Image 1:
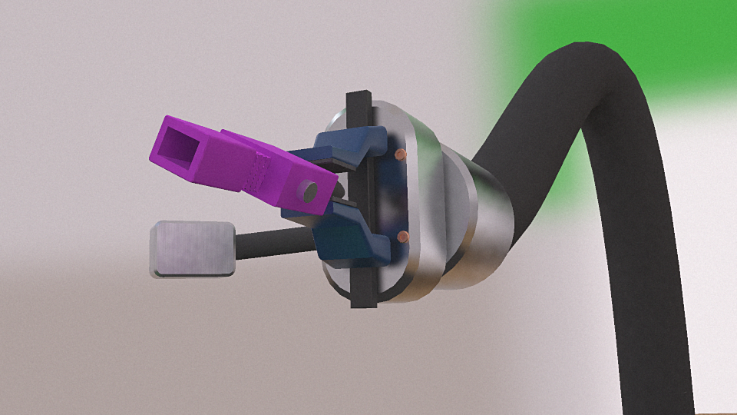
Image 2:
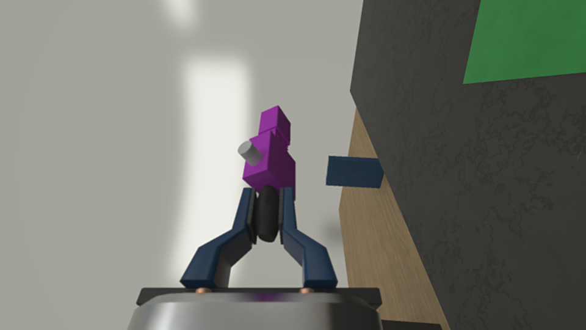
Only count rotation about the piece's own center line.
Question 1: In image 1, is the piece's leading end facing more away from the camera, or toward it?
Toward
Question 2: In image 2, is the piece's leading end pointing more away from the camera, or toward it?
Away
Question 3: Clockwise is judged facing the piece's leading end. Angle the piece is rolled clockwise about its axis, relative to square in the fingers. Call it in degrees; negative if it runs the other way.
27
